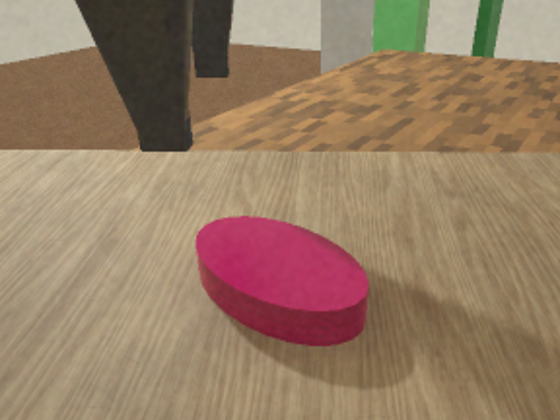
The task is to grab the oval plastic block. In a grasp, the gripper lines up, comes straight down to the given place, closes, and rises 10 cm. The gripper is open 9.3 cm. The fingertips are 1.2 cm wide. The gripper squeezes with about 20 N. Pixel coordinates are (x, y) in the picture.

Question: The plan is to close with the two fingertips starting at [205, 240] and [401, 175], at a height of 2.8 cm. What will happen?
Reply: The fingers miss it, and close on air.
